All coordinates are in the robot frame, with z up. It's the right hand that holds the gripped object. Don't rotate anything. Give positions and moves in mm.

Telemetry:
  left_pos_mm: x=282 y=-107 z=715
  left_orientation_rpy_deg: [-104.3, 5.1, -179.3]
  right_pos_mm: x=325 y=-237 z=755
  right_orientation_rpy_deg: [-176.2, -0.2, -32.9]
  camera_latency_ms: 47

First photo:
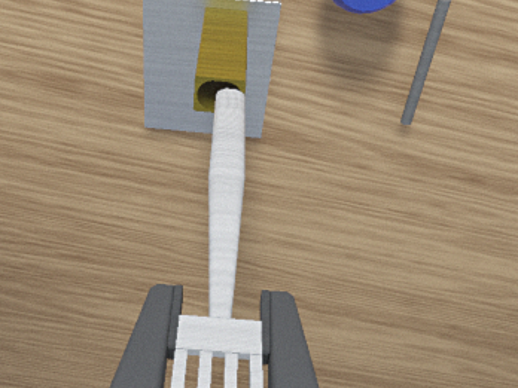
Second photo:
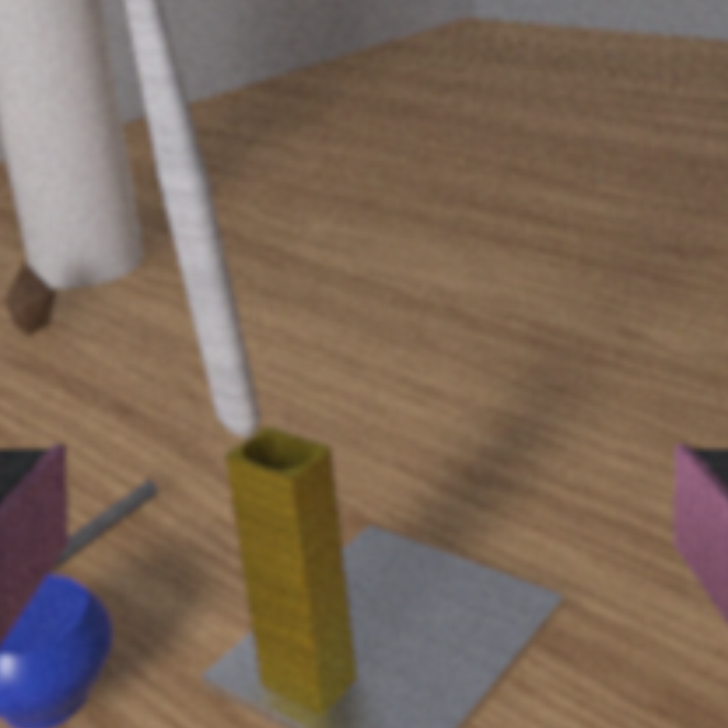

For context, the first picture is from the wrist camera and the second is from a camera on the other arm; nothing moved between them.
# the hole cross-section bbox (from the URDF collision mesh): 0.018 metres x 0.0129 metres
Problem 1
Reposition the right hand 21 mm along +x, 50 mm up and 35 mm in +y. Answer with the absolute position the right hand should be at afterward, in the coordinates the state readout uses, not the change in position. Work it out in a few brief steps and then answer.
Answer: Now at x=325 y=-237 z=755
Move by x=21 y=35 z=50
x: 325 + 21 = 346
y: -237 + 35 = -202
z: 755 + 50 = 805
=> x=346 y=-202 z=805
